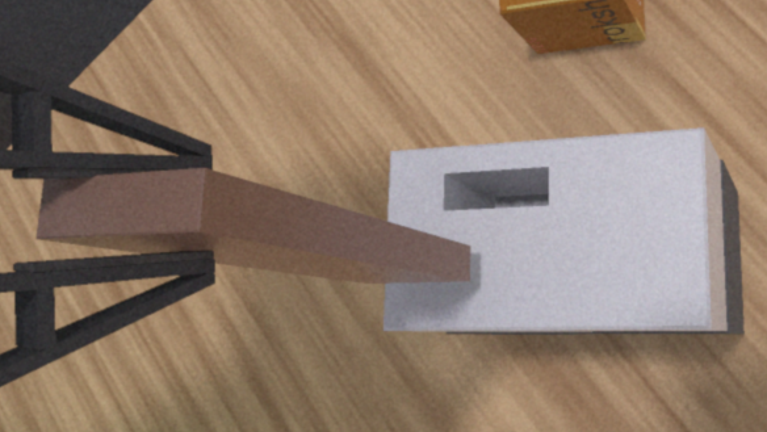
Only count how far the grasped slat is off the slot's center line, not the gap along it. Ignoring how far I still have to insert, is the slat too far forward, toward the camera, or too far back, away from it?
It's too far back.

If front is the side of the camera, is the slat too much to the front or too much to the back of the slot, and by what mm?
Too much to the back, 6.9 mm.

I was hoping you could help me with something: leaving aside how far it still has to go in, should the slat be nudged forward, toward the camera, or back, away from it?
forward

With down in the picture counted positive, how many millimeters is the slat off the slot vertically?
17.9 mm

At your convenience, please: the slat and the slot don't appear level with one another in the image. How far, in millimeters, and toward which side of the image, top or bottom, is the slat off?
Toward the bottom, 17.9 mm

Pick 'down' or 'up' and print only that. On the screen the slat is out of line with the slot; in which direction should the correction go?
up
